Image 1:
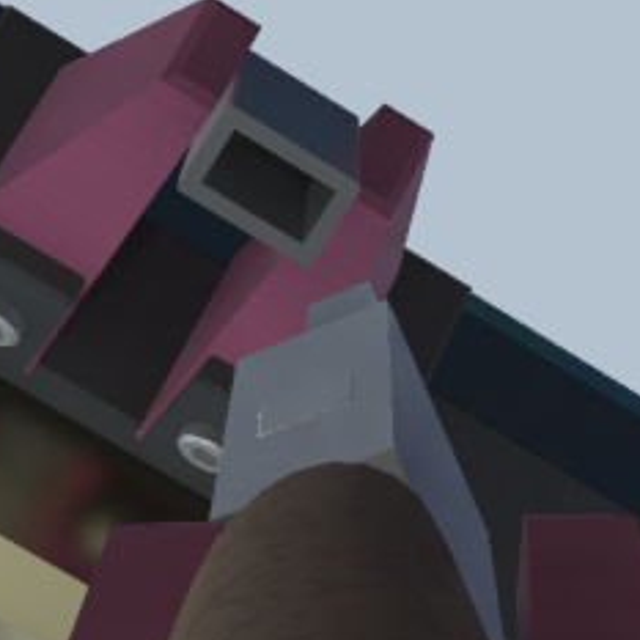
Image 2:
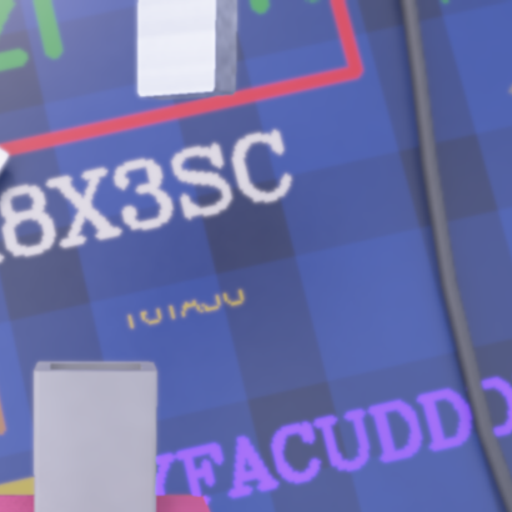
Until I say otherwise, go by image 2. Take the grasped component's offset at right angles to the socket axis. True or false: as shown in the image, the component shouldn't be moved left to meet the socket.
False

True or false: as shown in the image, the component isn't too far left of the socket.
True
